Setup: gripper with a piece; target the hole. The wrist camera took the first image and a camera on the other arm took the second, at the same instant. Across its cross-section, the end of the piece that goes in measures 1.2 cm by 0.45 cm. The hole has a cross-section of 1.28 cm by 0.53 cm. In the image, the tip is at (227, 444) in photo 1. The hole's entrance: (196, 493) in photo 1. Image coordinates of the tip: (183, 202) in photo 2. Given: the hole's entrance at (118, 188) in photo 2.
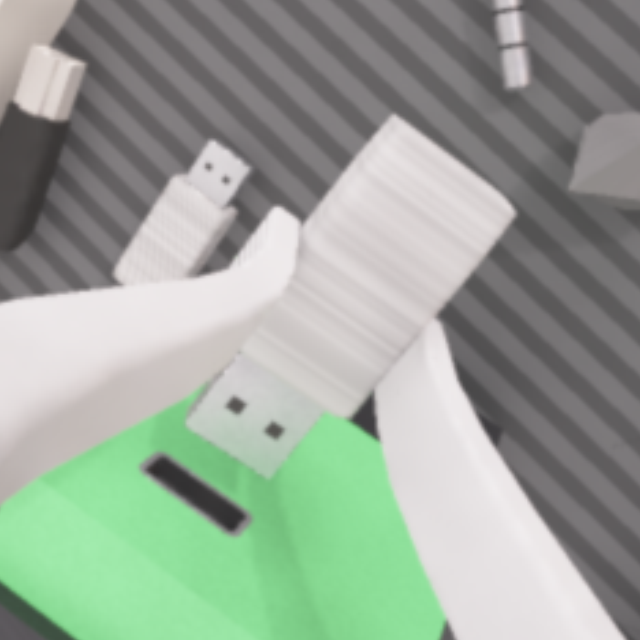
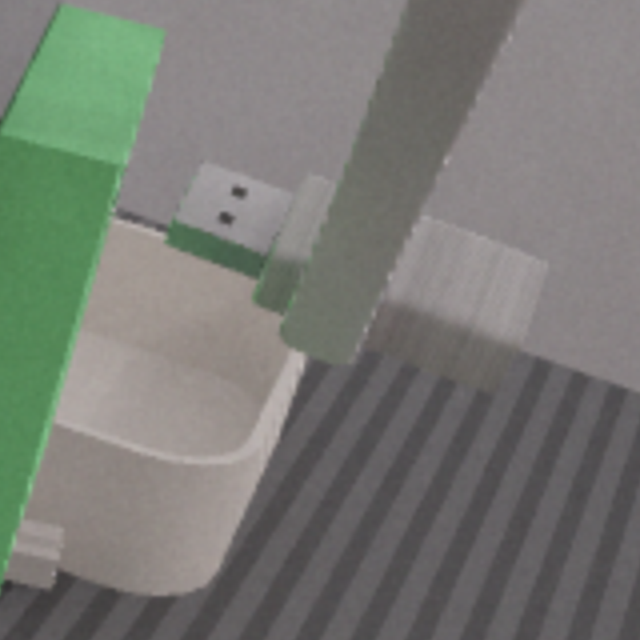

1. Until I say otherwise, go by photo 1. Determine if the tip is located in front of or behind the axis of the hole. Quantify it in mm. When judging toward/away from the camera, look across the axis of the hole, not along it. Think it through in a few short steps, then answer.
Photo 1: tip at (227, 444), hole at (196, 493)
Photo 2: tip at (183, 202), hole at (118, 188)
Let g be the gap along the axis, d the offset away from photo 1's camera, and s the offset to the right in photo 1
s ≈ 0.3 mm
In photo 1 it looks 6.4 mm out along the axis: 0.86 g + 0.51 d = 6.4
In photo 2 it looks -0.4 mm across the axis (down is positive): 0.86 d + 0.5 s = -0.4
Solving: g = 7.8 mm, d = -0.6 mm
Answer: 0.6 mm in front
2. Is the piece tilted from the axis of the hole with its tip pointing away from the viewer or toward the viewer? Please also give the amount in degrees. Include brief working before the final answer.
If it were straight, the piece would be seen about 62° from end-on
It's seen about 65° from end-on
Its tail end leans 65 - 62 = 3° away from the viewer, so its tip points toward the viewer
Answer: 3° toward
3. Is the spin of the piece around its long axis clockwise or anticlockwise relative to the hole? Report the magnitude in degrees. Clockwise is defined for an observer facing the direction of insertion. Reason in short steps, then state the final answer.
Across its tip, its midline runs from (184, 417) to (269, 472)
Matched to the hole, that would run from (188, 410) to (266, 479)
So it's rolled about 19° anticlockwise
Answer: 19° anticlockwise
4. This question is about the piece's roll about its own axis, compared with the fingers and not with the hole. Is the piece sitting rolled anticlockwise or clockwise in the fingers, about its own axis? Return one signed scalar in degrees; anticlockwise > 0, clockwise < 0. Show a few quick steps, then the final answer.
Across its tip, its midline runs from (184, 417) to (269, 472)
Square in the fingers, that would run from (184, 416) to (269, 473)
So it's rolled about 2° anticlockwise
Answer: 2
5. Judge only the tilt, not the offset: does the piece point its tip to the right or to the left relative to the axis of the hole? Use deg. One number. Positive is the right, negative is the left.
-7
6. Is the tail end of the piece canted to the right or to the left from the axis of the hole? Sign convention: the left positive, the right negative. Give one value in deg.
-7
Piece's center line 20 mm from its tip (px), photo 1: (331, 315)
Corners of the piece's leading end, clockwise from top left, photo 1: (186, 408), (270, 462), (268, 482), (182, 426)
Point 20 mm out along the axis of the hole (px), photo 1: (276, 358)
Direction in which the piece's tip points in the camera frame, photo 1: [-0.60, 0.77, 0.22]
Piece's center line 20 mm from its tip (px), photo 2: (342, 261)
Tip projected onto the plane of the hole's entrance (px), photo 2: (119, 185)
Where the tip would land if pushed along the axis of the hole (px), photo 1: (196, 496)
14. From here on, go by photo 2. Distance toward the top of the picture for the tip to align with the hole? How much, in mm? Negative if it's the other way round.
-0.4
